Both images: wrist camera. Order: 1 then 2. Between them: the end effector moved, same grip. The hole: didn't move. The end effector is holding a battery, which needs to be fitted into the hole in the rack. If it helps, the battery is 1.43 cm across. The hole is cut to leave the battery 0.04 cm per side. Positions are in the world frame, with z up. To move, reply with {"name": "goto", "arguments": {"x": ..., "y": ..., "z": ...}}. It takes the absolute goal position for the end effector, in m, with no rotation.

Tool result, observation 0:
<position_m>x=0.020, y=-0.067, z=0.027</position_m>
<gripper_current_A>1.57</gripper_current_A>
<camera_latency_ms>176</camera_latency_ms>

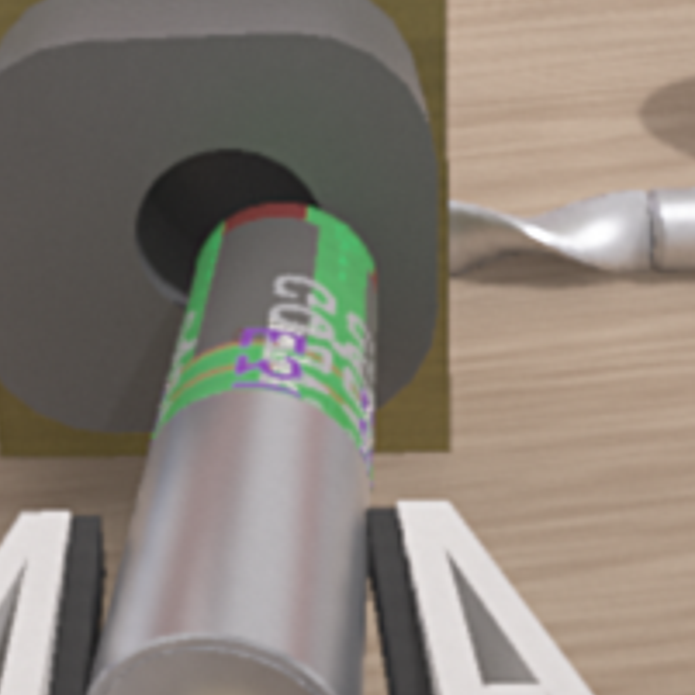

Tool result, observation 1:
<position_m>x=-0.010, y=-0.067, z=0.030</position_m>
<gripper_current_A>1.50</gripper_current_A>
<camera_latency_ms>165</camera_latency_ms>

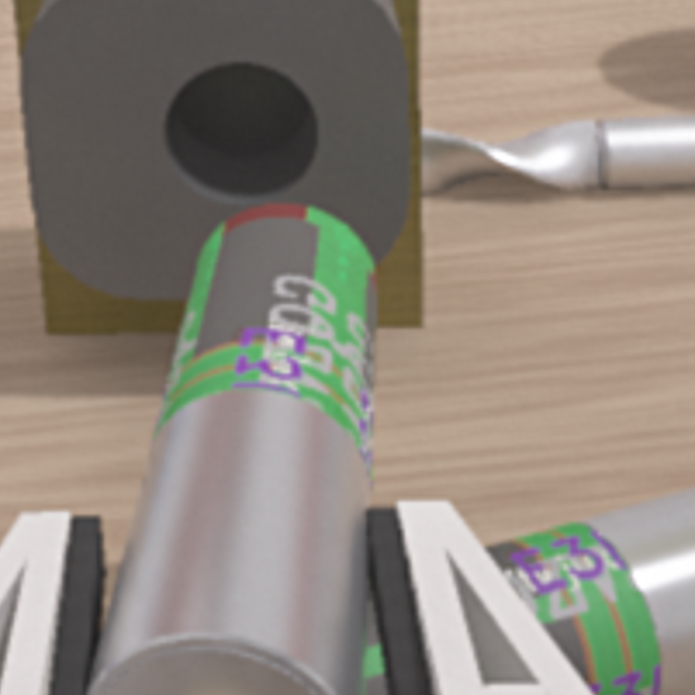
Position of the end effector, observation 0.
x=0.020, y=-0.067, z=0.027
